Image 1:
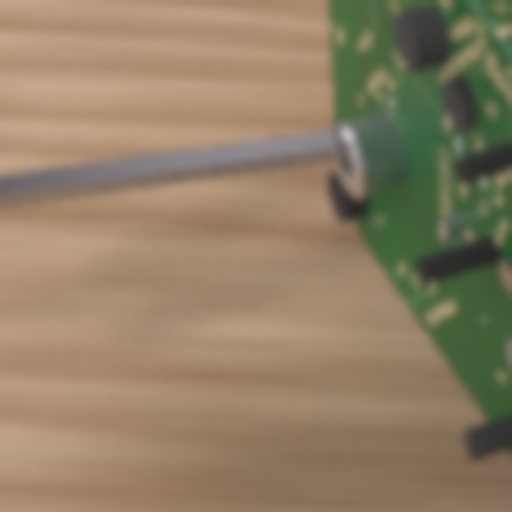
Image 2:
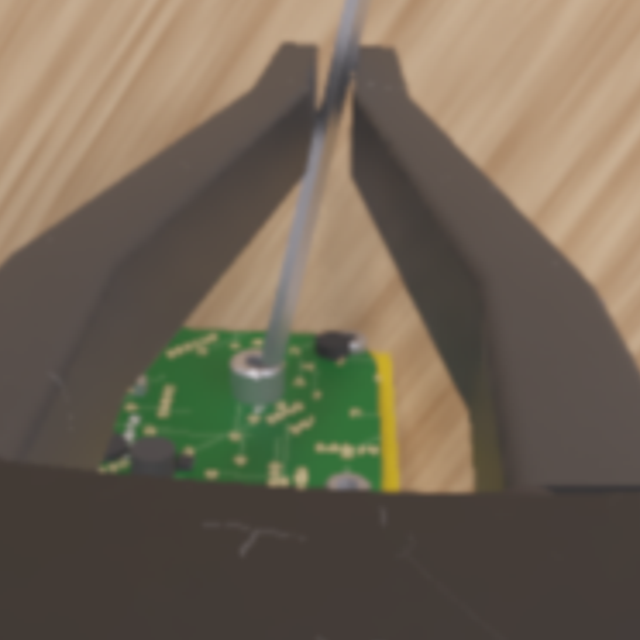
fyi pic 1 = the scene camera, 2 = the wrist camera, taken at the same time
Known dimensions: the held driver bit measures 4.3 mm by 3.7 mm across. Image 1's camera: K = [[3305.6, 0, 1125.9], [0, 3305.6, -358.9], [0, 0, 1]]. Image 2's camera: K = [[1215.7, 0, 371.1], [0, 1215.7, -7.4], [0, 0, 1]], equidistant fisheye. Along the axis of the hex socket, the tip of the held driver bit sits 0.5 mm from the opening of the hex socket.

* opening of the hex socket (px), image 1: (345, 161)
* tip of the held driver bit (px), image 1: (333, 145)
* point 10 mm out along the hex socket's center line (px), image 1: (262, 186)
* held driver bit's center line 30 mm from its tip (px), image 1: (66, 182)
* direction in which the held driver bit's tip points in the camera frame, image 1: [0.92, -0.08, 0.38]
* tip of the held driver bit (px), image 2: (270, 361)
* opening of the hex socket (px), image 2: (257, 360)
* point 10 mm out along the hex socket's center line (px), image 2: (257, 308)
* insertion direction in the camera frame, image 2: [-0.03, 0.98, 0.21]
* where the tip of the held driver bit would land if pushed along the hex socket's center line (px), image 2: (270, 364)
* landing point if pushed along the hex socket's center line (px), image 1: (337, 143)
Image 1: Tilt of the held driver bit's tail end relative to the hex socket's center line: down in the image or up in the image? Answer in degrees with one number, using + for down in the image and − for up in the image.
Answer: -9
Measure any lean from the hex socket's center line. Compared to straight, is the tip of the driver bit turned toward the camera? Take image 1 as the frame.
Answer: Yes
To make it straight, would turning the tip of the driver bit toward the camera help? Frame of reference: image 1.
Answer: No
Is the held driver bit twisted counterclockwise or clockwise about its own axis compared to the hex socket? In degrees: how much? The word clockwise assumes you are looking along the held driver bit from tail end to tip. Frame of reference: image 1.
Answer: Hard to tell from this view: somewhere between 19 degrees clockwise and 18 degrees counterclockwise. I'd look again from closer, or from another side.
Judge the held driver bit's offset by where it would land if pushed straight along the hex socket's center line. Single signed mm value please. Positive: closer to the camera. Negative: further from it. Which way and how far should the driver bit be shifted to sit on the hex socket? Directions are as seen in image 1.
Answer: 1
